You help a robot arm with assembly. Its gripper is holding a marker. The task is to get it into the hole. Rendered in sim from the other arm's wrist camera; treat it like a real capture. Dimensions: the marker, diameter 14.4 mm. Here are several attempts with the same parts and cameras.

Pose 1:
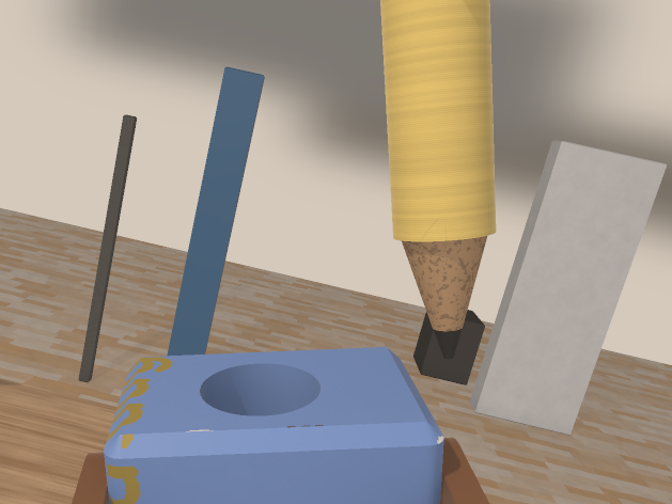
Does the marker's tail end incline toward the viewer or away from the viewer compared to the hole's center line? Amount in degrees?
7 deg away
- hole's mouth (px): (260, 387)
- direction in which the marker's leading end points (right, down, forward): [0.09, 0.98, 0.20]
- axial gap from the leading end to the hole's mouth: 4 mm

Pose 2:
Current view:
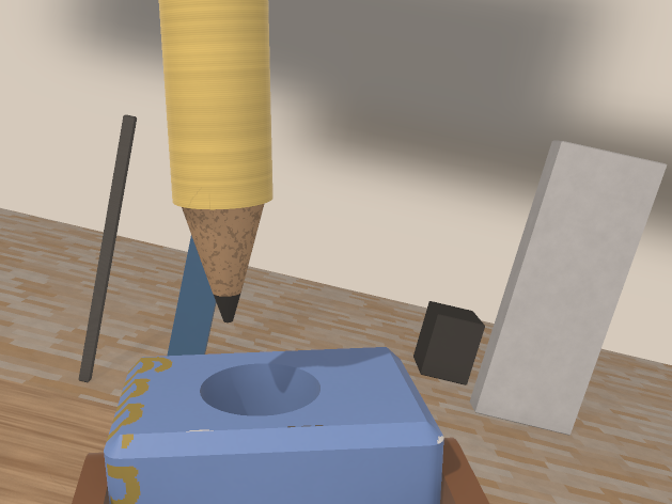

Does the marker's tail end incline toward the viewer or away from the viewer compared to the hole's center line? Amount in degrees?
0 deg
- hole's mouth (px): (260, 387)
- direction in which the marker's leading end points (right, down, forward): [0.04, 0.95, 0.32]
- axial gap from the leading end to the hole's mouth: 10 mm

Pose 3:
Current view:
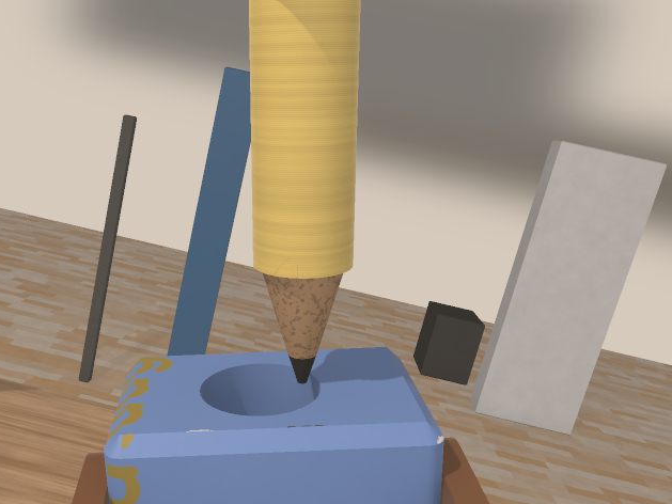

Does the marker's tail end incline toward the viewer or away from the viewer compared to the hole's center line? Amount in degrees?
0 deg
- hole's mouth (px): (260, 387)
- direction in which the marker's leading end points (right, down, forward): [0.02, 0.95, 0.32]
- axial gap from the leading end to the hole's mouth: 0 mm

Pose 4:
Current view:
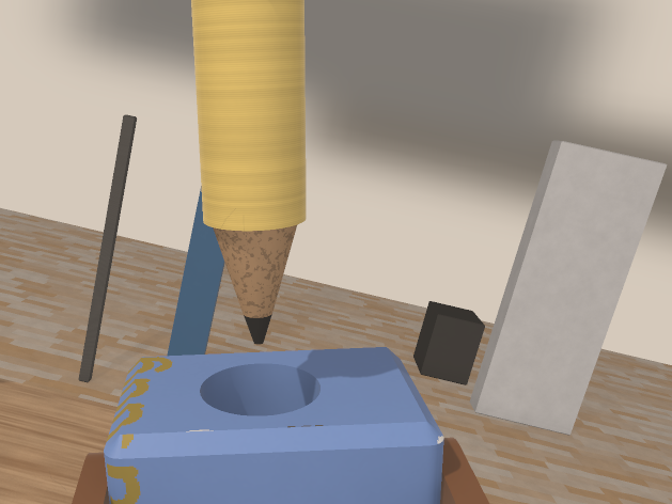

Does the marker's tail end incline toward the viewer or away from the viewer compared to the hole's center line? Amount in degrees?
0 deg
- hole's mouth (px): (260, 387)
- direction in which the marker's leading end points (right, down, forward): [0.04, 0.95, 0.32]
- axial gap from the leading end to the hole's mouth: 7 mm
